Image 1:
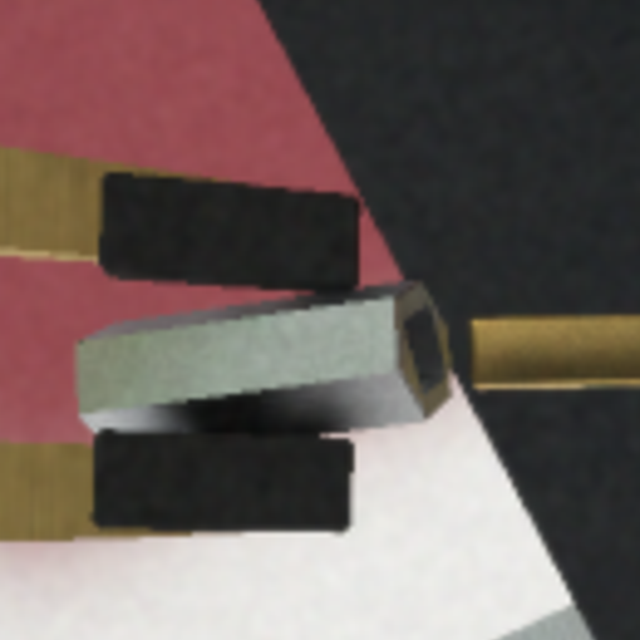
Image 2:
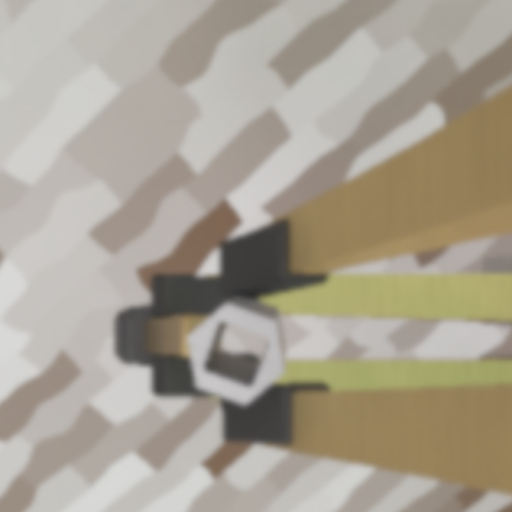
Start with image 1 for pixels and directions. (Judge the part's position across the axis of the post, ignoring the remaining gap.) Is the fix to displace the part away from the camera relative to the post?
Yes
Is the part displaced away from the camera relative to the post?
No
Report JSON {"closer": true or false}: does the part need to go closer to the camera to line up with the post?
{"closer": false}
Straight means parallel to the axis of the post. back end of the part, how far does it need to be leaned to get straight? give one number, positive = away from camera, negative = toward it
-16°
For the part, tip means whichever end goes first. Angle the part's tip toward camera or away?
away
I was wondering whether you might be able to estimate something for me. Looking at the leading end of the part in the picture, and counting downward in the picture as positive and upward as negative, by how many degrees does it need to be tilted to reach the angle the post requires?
+6°
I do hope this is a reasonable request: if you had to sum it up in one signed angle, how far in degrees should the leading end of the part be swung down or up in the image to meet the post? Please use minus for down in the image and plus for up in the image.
-6°
